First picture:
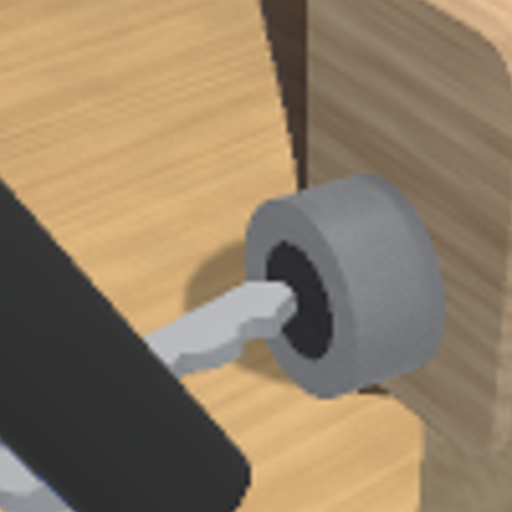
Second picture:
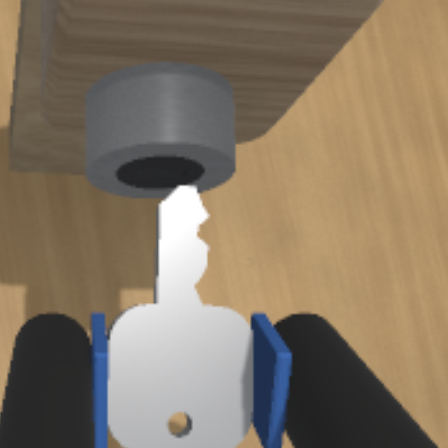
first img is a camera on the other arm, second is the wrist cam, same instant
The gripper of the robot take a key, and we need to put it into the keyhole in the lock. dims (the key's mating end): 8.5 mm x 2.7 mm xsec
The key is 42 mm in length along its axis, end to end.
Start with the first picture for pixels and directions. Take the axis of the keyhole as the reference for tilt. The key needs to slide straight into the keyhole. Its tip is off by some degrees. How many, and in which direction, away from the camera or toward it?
7.1 degrees, toward the camera.

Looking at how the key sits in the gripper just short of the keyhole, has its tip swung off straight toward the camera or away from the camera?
Its tip has swung 7.1° toward the camera.

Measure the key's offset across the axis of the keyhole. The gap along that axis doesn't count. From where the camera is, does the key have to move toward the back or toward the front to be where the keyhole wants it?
back

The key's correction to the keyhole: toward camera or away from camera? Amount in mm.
Away from camera, 4.7 mm.

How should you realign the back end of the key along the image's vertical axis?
Tilt it up

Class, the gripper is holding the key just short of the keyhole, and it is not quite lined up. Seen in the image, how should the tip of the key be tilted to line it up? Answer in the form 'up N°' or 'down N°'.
down 9.5°

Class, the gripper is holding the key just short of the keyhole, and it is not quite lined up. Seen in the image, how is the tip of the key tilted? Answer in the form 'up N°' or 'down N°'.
up 9.5°

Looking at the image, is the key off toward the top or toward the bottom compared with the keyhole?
It's off toward the top of the image.

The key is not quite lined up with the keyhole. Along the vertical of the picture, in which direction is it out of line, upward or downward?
Upward

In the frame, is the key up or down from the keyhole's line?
It's up from the line in the frame.
